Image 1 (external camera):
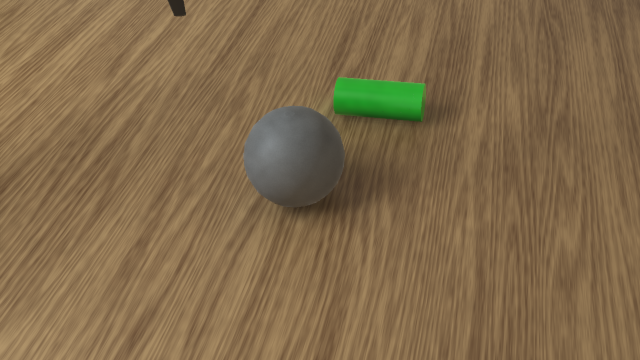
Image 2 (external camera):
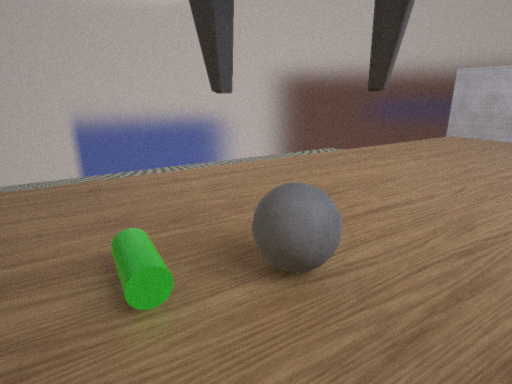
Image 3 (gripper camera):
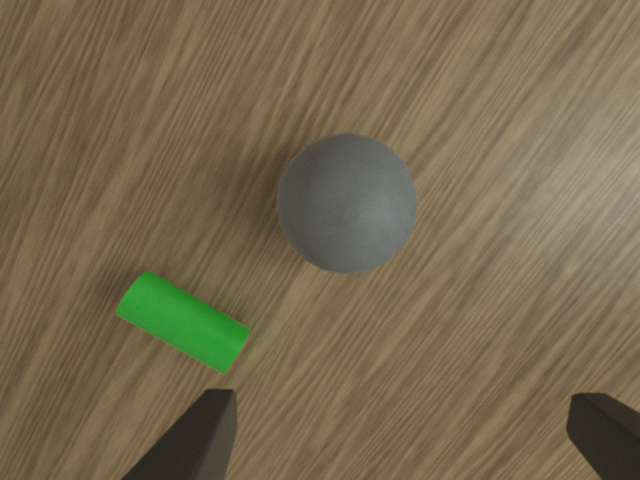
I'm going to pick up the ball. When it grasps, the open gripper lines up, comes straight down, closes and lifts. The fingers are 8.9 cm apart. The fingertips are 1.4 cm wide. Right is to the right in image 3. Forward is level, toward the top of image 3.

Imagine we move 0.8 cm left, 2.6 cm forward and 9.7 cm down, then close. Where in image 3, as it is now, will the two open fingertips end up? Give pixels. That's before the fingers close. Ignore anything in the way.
(260, 237) and (433, 239)

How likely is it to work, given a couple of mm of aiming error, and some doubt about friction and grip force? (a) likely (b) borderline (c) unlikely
a
